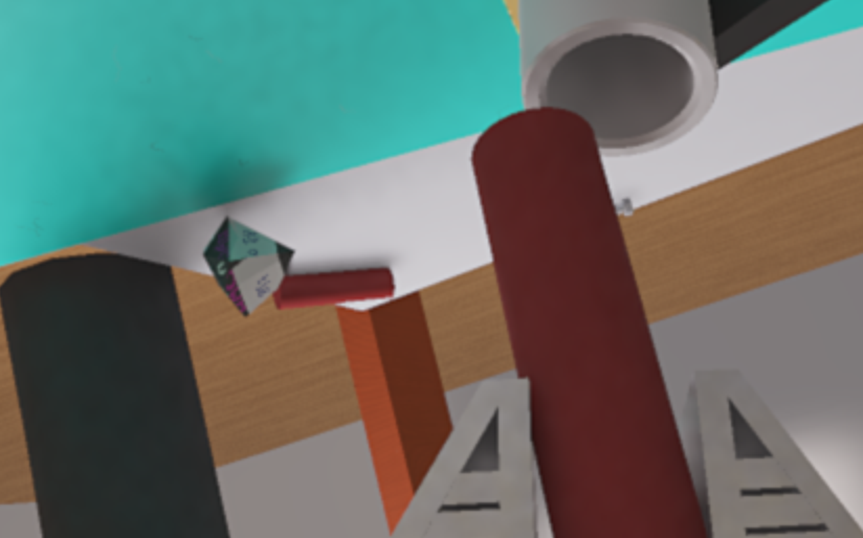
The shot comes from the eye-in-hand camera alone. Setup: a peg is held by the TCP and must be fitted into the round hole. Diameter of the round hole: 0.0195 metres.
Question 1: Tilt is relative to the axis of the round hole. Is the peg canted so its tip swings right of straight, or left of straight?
Left
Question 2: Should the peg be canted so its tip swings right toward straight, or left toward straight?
Right
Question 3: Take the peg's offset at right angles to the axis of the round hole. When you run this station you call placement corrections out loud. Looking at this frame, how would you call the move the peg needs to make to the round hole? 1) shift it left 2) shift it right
2
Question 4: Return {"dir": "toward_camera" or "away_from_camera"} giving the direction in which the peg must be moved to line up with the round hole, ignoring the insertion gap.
{"dir": "toward_camera"}
